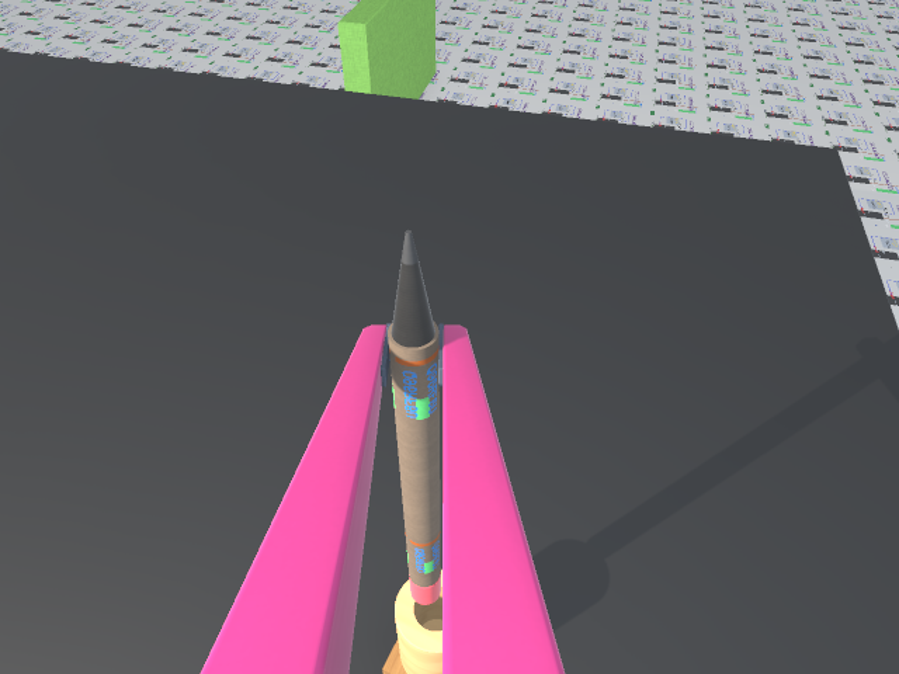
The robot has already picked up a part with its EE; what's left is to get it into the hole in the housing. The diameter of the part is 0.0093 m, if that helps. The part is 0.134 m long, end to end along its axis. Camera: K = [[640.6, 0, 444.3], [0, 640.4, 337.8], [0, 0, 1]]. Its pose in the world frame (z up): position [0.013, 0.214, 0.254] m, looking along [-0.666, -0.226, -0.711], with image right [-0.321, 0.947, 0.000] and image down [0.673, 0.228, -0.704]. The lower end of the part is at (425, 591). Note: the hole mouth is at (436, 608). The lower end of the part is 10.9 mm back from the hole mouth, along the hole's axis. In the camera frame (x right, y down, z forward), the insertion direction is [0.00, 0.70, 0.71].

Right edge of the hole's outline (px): (458, 607)
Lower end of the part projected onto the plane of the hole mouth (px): (426, 605)
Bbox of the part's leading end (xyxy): [413, 579, 437, 602]
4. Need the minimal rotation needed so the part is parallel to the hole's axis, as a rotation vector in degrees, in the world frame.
[0, 0, 0]
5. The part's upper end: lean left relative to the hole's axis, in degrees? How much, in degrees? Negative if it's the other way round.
0
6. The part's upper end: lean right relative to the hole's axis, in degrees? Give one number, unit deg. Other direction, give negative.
0
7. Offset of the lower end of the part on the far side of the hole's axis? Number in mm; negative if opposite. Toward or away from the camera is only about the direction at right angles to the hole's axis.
1.1
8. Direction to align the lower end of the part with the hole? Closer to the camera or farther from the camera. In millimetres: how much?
1.1 mm closer
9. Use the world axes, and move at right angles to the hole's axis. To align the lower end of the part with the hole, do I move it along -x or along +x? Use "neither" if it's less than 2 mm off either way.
neither
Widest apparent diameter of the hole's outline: 45 px
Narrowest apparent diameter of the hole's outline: 44 px
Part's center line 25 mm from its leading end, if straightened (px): (423, 553)
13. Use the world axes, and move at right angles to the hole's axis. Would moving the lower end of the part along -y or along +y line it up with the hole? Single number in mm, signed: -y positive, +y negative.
-3.2
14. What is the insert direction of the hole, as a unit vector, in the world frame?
[0.00, 0.00, -1.00]
